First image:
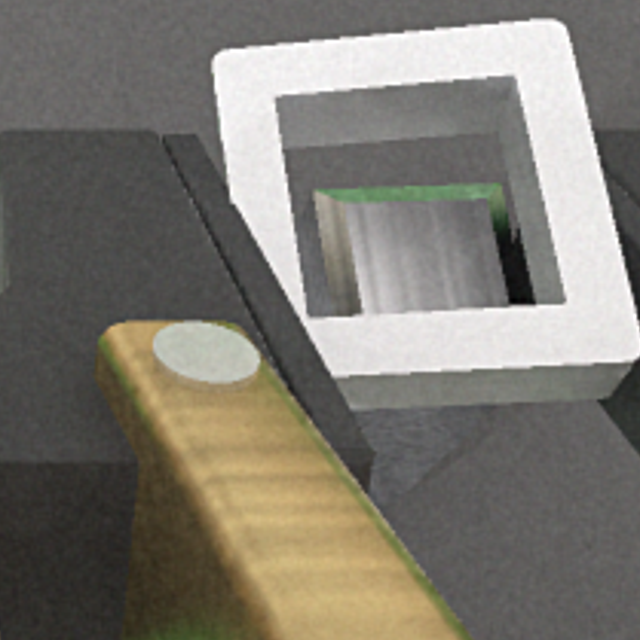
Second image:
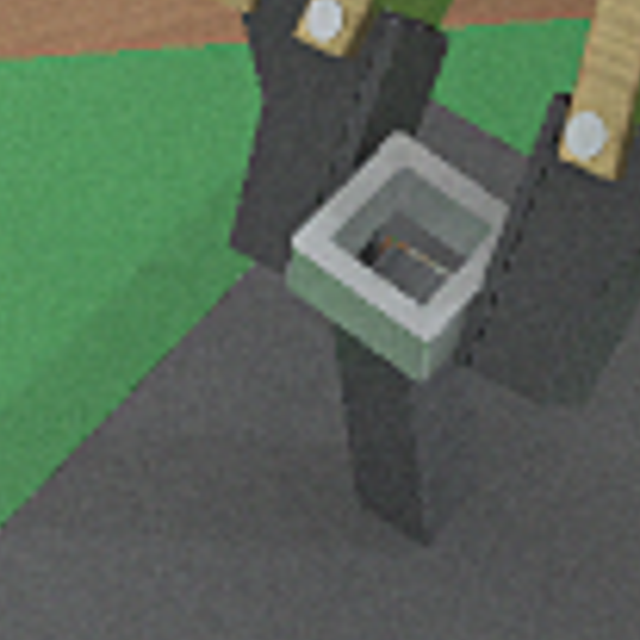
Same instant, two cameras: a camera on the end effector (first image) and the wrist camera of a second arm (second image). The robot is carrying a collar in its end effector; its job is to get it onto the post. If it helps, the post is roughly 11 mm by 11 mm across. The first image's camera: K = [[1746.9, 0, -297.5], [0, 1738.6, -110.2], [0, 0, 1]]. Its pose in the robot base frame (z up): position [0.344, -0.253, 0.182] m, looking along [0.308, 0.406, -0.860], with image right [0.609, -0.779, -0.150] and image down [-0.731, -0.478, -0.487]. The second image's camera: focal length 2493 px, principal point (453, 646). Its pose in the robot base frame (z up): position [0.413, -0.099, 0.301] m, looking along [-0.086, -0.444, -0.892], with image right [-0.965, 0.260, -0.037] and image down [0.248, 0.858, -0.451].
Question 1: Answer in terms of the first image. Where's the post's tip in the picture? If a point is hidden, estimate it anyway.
(427, 267)
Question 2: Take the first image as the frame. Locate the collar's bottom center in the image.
(403, 243)
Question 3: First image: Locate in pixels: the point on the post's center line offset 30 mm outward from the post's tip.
(569, 62)
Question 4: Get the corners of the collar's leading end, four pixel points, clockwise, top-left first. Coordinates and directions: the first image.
(216, 107), (543, 78), (618, 399), (258, 415)
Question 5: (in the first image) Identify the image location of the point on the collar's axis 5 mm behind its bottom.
(408, 217)
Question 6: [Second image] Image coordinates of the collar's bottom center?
(407, 279)
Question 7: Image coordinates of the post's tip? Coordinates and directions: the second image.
(398, 285)
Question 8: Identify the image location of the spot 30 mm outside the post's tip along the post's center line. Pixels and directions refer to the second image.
(380, 108)
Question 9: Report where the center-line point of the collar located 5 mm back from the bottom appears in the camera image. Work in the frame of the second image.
(410, 255)
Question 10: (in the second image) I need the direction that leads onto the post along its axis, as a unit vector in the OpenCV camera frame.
[0.04, 0.45, 0.89]
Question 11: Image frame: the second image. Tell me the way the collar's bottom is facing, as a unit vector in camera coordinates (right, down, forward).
[-0.08, 0.39, 0.92]
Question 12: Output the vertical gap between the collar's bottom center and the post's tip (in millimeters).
3.2 mm
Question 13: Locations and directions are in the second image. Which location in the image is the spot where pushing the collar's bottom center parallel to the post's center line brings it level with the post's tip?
(408, 296)
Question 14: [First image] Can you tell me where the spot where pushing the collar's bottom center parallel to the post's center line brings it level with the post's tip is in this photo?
(393, 260)
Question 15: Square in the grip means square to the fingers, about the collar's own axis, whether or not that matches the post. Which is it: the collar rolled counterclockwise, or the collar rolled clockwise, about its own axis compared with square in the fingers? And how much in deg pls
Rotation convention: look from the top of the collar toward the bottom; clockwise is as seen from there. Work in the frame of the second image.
Clockwise, 1°
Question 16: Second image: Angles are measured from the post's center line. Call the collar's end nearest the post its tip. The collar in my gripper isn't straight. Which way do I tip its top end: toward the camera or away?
Away from the camera.
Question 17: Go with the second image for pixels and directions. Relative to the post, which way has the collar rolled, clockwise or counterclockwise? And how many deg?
0°
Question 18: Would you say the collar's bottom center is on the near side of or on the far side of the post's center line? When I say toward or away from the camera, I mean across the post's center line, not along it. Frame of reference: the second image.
Near side
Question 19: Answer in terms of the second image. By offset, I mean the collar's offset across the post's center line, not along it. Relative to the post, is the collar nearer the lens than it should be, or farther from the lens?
Nearer
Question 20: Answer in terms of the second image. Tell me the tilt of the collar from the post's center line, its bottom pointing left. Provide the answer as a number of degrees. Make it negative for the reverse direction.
6
